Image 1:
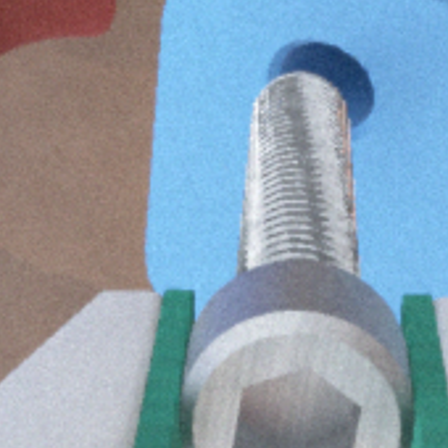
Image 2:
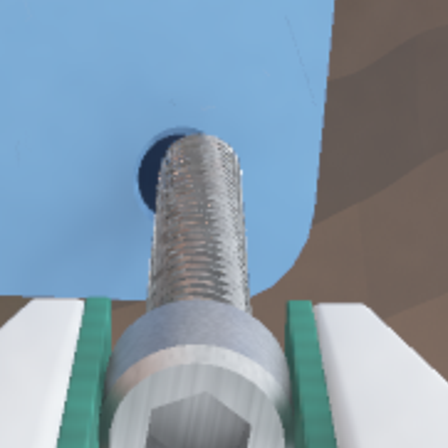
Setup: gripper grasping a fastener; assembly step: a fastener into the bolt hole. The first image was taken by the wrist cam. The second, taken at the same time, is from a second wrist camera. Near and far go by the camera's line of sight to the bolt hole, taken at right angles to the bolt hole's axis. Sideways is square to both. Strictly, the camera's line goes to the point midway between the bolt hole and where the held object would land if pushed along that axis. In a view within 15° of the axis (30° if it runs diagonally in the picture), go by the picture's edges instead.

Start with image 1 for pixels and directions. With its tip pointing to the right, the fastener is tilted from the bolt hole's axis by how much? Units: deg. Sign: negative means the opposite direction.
-12
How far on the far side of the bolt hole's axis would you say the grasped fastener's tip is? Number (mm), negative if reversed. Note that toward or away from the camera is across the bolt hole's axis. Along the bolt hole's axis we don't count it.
1.8
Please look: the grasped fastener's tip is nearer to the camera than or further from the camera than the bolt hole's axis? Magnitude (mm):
Further, 1.8 mm
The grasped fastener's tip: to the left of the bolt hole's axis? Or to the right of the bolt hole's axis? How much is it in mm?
Left, 0.5 mm
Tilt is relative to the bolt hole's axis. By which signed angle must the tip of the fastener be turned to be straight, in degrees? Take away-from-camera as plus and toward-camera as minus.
-24°
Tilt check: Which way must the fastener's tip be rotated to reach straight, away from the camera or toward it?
The tip must be rotated 24° toward the camera.
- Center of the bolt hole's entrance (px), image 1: [323, 92]
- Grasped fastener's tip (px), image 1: [300, 115]
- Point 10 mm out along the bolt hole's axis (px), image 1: [285, 146]
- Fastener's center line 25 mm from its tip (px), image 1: [298, 221]
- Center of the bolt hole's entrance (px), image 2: [181, 178]
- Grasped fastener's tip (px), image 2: [200, 170]
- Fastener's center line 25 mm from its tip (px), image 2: [198, 262]
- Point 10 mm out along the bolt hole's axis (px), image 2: [212, 188]
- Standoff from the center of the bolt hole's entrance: 3.1 mm
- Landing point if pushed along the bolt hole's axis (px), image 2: [190, 167]
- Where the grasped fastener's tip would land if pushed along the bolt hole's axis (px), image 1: [311, 99]
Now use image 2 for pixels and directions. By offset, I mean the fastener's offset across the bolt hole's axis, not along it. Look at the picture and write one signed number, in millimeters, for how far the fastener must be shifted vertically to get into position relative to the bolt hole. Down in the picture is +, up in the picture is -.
+1.7 mm
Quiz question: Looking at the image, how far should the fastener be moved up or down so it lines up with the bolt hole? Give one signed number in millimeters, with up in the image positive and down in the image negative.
-1.7 mm
